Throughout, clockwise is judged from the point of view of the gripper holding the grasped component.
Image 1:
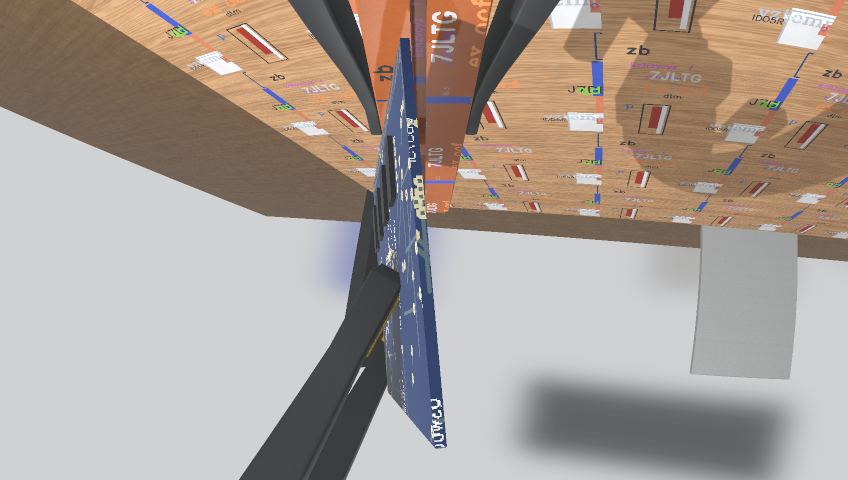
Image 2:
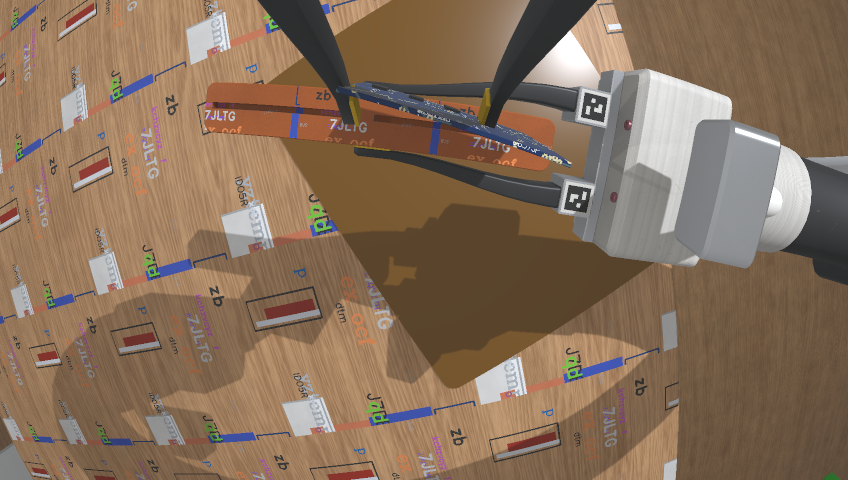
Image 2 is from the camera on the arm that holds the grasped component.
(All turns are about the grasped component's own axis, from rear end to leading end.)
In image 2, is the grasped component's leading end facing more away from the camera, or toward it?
Away
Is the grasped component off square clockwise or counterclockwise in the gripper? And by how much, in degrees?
16° clockwise
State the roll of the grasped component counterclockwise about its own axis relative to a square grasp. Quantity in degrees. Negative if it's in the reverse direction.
-16
